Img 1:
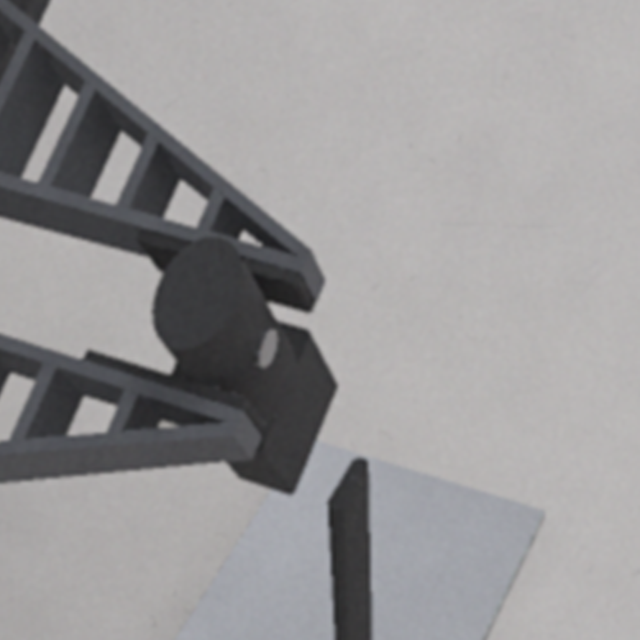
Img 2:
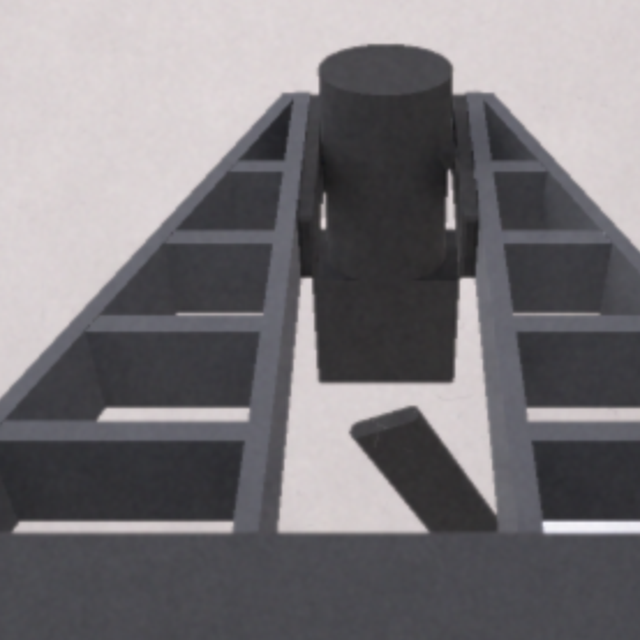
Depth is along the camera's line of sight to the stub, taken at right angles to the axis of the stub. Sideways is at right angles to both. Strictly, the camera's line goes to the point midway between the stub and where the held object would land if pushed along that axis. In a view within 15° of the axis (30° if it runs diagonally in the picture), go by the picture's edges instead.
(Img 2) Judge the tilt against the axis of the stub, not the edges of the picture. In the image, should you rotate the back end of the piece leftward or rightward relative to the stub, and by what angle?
Leftward, 22°
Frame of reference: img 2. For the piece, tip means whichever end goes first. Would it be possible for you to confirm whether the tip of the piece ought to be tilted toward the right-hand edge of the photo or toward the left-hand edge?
It ought to be tilted toward the right-hand edge.
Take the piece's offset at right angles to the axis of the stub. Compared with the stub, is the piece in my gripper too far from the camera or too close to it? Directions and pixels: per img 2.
It's too close to the camera.
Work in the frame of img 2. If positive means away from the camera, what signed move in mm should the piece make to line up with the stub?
+9 mm
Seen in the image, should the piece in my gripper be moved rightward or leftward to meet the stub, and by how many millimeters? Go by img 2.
Leftward, 6 mm
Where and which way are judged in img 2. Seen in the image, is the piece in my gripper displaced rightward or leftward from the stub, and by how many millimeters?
Rightward, 6 mm
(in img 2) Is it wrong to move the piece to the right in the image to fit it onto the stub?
Yes
